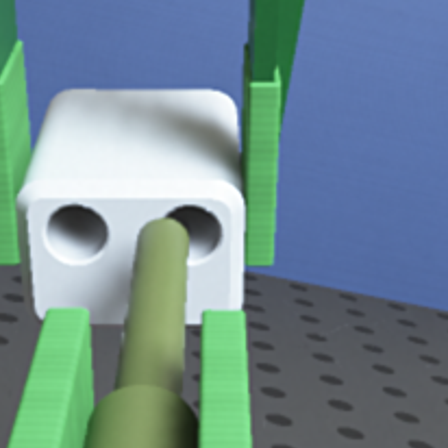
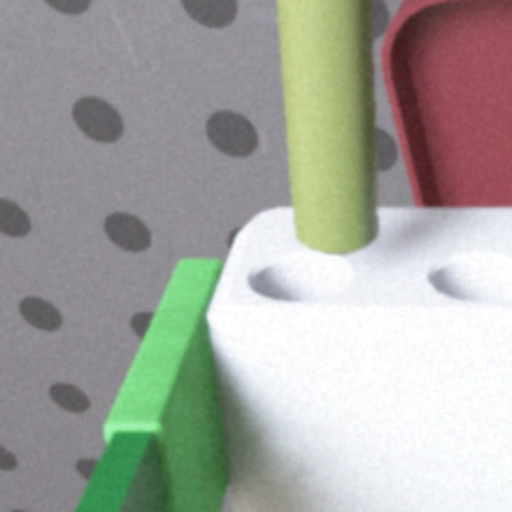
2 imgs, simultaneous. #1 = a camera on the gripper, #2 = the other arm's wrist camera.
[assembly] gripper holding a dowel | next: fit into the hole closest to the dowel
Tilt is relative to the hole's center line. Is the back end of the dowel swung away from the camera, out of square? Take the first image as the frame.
No
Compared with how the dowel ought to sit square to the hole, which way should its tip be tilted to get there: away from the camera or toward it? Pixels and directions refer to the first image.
Toward it
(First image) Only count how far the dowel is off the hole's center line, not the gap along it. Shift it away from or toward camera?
Away
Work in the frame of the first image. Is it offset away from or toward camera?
Toward
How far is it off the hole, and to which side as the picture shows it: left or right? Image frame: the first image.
4.7 mm to the left
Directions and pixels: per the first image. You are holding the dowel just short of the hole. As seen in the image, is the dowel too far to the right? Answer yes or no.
No
